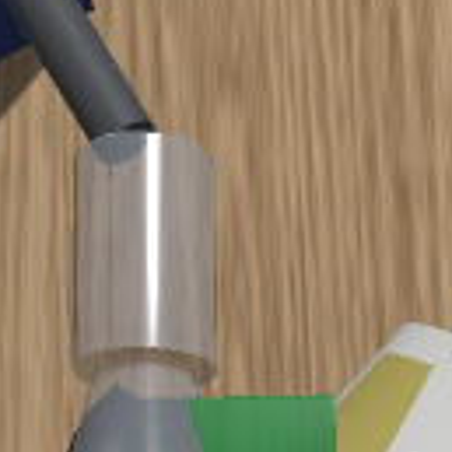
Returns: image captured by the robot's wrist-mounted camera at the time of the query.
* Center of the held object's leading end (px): (145, 163)
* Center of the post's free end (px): (127, 143)
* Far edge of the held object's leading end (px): (161, 194)
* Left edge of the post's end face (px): (100, 160)
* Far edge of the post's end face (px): (135, 156)
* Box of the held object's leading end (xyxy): [73, 129, 215, 194]
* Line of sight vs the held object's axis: 64°
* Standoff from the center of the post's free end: 6 mm
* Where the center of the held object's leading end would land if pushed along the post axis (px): (114, 113)

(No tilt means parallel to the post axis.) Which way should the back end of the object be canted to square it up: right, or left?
It should be canted right.

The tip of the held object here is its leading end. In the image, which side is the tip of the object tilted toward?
Right

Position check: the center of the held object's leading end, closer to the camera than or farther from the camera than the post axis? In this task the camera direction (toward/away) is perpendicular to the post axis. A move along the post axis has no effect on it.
Closer

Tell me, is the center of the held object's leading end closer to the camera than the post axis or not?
Yes
